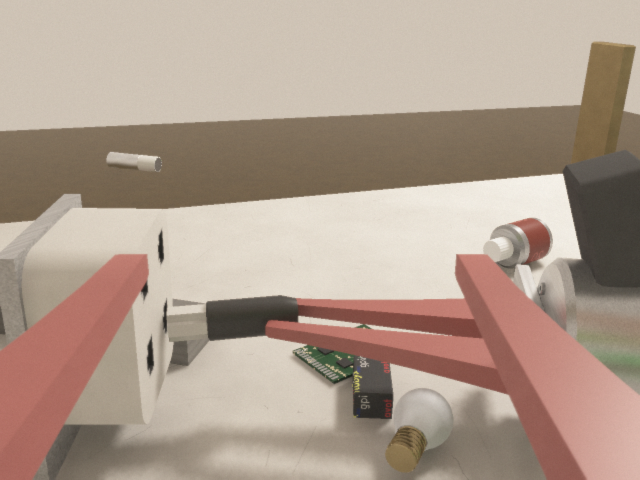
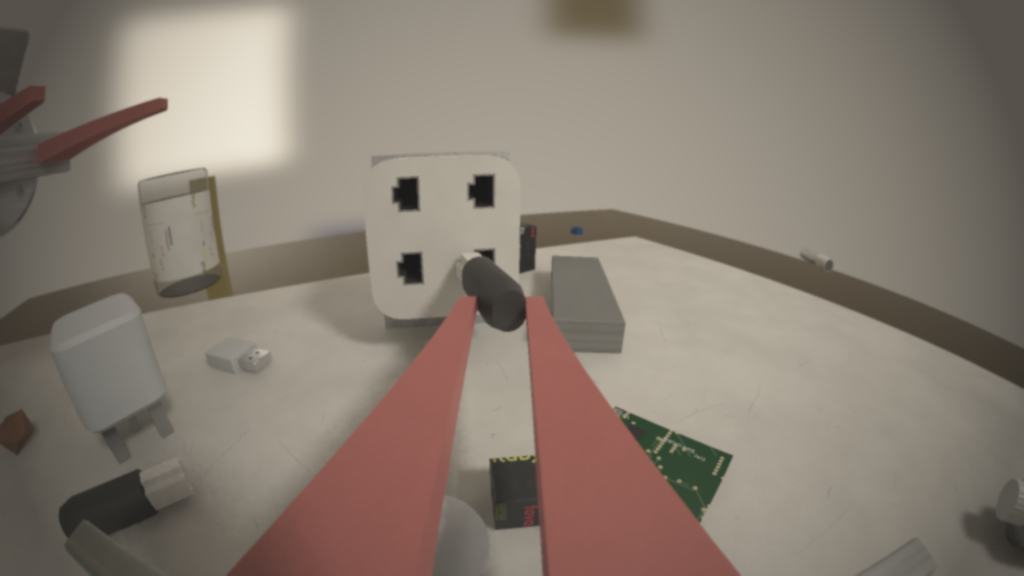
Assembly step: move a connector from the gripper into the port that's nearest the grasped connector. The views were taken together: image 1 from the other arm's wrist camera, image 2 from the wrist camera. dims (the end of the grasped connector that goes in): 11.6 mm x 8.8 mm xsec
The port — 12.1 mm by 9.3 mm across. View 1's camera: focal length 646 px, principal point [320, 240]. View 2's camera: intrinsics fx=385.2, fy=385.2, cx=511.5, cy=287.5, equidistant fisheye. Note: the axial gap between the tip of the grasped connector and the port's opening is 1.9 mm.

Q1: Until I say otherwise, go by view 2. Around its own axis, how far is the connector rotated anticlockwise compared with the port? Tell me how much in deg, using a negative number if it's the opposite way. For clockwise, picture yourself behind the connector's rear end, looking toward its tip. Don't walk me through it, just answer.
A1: 1
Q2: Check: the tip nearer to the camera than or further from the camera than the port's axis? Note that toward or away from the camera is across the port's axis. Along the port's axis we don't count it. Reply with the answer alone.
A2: Nearer
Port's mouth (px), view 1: [166, 316]
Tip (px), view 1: [168, 324]
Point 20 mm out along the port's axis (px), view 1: [217, 317]
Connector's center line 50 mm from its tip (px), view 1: [296, 313]
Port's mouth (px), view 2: [484, 264]
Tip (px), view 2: [469, 267]
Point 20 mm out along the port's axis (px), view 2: [491, 280]
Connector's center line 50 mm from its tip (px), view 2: [509, 311]
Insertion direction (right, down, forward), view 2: [-0.19, -0.34, 0.92]
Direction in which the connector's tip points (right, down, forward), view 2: [-0.32, -0.30, 0.90]
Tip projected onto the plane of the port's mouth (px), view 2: [469, 265]
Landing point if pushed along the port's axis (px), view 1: [163, 324]
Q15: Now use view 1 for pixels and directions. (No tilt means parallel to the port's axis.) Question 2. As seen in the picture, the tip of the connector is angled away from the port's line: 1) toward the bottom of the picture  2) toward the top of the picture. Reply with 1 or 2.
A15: 1
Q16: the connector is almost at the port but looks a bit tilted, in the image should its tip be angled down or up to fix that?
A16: its tip should be angled up.
